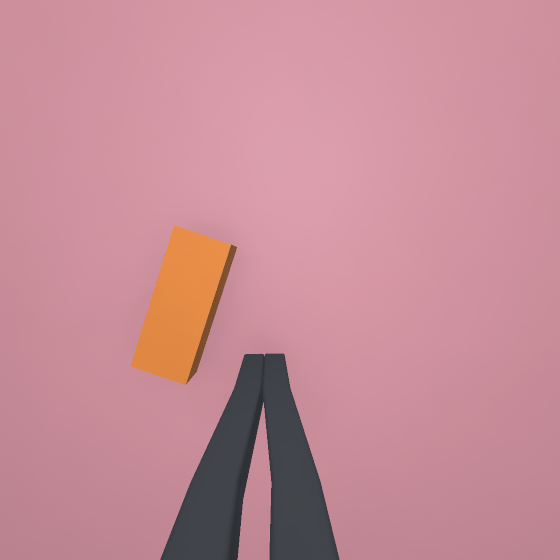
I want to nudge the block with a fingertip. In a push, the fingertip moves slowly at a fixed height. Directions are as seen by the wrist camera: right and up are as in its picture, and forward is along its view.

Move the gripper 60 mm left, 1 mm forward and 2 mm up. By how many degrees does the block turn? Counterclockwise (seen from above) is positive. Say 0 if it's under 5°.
-43

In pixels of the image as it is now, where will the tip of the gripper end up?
(133, 358)

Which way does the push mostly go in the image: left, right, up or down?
left

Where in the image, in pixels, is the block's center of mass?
(186, 304)

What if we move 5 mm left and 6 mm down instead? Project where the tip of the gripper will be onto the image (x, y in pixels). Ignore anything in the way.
(253, 376)

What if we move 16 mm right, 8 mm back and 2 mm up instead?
(301, 364)

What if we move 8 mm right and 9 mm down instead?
(282, 381)
